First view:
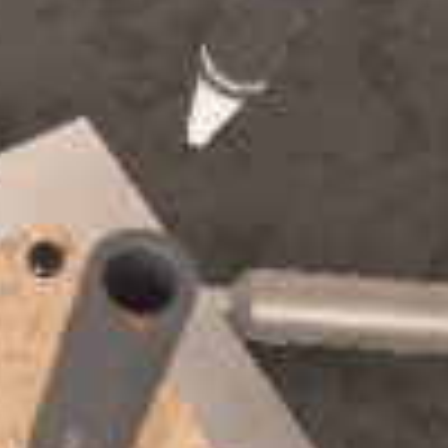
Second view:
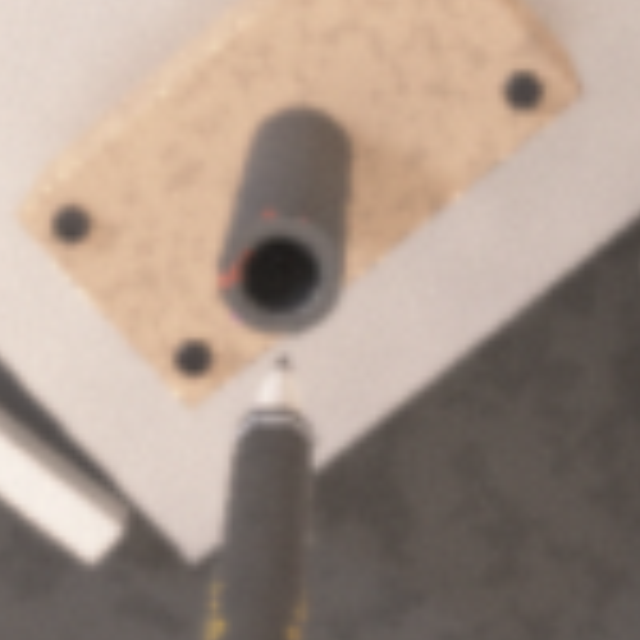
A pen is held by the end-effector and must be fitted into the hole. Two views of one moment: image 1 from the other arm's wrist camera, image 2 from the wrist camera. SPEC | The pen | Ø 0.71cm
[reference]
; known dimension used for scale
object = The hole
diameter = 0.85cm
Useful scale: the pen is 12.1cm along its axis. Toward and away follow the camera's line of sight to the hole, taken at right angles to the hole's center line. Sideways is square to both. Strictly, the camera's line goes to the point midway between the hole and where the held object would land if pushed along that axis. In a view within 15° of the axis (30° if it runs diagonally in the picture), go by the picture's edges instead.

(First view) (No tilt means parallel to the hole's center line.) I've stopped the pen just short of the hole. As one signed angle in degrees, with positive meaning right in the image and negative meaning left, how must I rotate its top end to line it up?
-5°
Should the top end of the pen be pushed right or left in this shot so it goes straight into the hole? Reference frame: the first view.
Left.
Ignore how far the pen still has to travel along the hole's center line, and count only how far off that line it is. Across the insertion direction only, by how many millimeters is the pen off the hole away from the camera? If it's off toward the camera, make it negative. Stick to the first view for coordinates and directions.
+1.6 mm
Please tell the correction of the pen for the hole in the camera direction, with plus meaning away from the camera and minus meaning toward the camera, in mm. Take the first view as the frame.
-1.6 mm
